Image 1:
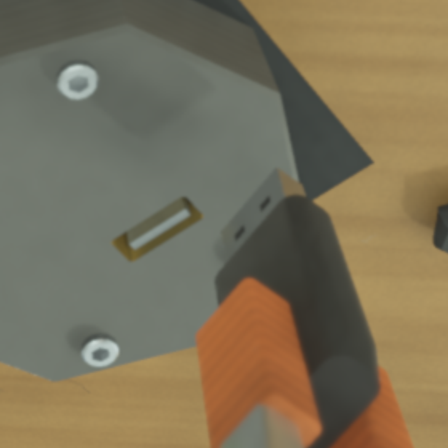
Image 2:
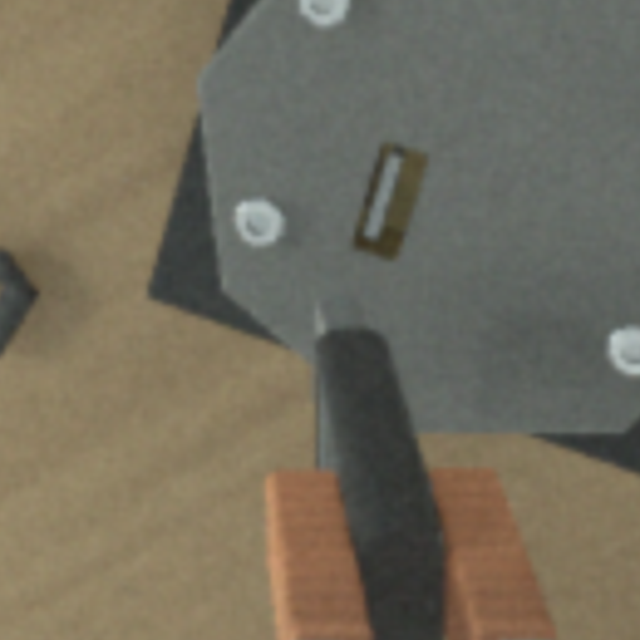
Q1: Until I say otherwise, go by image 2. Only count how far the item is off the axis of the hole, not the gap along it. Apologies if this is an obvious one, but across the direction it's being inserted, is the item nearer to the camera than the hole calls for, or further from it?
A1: further
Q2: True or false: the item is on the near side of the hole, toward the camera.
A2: False
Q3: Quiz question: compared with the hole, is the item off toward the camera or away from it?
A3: Away from it
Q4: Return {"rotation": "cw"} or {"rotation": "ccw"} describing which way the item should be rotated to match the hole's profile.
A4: {"rotation": "cw"}
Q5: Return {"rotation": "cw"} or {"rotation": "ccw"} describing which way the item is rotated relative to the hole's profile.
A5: {"rotation": "ccw"}
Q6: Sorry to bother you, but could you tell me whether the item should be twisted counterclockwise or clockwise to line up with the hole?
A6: Clockwise
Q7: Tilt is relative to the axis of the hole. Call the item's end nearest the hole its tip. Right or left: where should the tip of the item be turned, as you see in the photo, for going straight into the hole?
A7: right
